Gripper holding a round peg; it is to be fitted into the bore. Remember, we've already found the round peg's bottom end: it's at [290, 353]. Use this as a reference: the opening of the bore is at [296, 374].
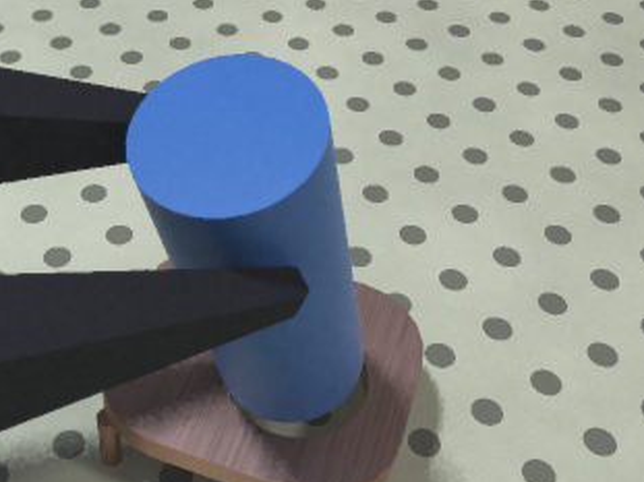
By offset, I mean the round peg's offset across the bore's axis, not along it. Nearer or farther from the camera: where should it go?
farther
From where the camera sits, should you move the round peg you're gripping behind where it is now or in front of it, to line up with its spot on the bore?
Behind
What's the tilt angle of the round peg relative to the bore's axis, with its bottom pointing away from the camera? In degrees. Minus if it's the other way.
12
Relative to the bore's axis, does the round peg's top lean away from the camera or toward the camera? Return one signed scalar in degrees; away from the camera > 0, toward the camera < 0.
-12
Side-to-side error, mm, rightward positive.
-1.8 mm
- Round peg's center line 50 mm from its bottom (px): [255, 231]
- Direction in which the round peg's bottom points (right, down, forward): [0.19, 0.56, 0.80]
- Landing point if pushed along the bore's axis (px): [287, 376]
